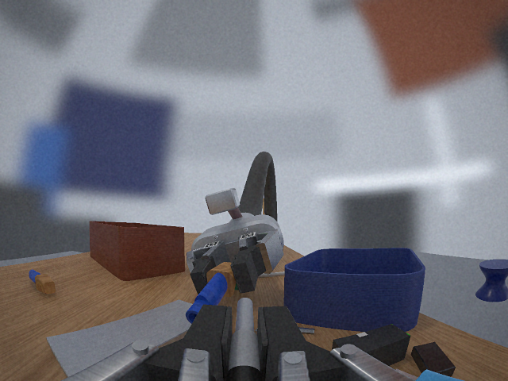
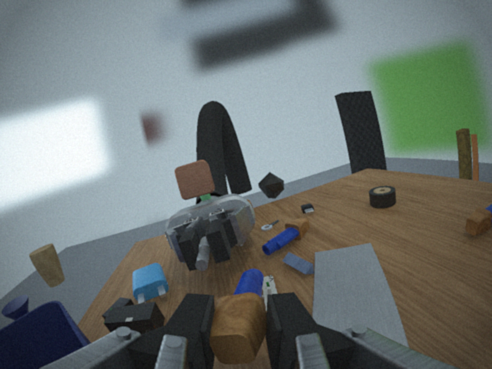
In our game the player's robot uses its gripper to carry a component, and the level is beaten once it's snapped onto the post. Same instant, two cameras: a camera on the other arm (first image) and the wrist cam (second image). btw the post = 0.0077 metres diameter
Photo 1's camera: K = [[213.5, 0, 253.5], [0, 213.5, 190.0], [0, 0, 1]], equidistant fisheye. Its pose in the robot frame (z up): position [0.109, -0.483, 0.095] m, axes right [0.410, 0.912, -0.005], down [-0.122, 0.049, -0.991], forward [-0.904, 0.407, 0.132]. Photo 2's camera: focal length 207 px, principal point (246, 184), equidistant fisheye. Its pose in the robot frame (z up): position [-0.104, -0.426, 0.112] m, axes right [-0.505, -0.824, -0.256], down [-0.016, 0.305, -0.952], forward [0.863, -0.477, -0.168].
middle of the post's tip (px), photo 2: (201, 265)
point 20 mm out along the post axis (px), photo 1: (245, 288)
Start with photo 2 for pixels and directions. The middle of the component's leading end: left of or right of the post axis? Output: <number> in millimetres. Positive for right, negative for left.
31.3
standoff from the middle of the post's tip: 6.4 mm
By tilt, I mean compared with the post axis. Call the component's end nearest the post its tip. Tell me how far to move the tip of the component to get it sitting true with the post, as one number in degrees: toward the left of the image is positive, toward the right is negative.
15°
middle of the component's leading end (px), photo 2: (253, 277)
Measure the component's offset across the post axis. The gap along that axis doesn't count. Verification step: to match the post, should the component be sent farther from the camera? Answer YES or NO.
NO
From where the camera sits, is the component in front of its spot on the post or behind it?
behind
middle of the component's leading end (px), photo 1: (194, 318)
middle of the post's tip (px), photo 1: (245, 304)
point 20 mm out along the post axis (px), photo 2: (198, 280)
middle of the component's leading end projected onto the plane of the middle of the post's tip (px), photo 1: (192, 324)
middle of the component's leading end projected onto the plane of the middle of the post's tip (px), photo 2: (252, 273)
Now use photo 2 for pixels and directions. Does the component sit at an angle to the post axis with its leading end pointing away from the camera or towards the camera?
away
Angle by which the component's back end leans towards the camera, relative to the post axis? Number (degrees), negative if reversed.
4
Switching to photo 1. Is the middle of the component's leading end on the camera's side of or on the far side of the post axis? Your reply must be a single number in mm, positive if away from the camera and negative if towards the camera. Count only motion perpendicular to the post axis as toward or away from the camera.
21.6
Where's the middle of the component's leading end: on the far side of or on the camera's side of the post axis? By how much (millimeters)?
21.6 mm to the far side
